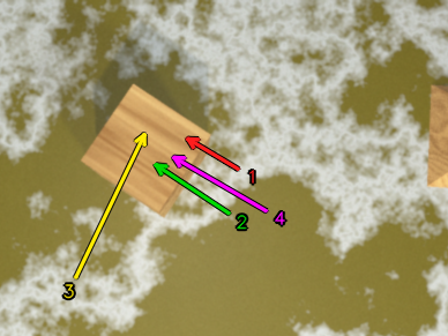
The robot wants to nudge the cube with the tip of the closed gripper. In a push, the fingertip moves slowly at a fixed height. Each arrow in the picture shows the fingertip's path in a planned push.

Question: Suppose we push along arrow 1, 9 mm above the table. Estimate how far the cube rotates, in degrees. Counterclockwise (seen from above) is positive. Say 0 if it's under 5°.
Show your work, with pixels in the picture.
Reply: The push goes from (238, 168) to (187, 138).
In the picture, it goes mostly left.
The center of mass is at (150, 156). Projected to the push's height, it's at (152, 161).
The push's line passes above the center of mass.
Pushing left, above the center of mass, turns it counterclockwise.
Answer: 21
